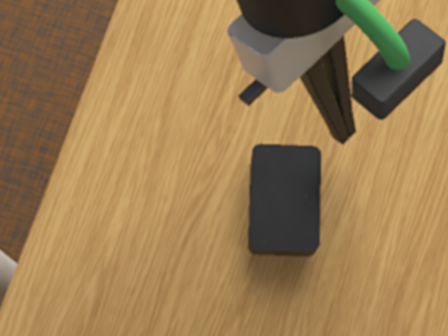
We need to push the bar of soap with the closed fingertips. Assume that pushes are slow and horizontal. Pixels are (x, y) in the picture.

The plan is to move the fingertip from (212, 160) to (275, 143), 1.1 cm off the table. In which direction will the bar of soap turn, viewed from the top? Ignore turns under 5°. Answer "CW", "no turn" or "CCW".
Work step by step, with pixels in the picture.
In the picture, it goes mostly right.
The center of mass is at (284, 200).
The push's line passes above the center of mass.
Pushing right, above the center of mass, turns it clockwise.
Answer: CW
